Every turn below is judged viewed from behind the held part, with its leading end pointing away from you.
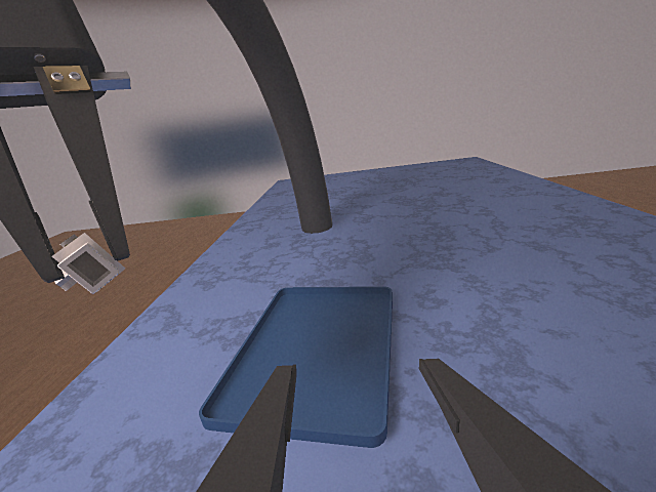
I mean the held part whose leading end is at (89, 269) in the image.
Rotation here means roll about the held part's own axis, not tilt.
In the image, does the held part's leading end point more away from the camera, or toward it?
toward

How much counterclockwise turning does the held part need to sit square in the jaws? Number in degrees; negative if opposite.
24
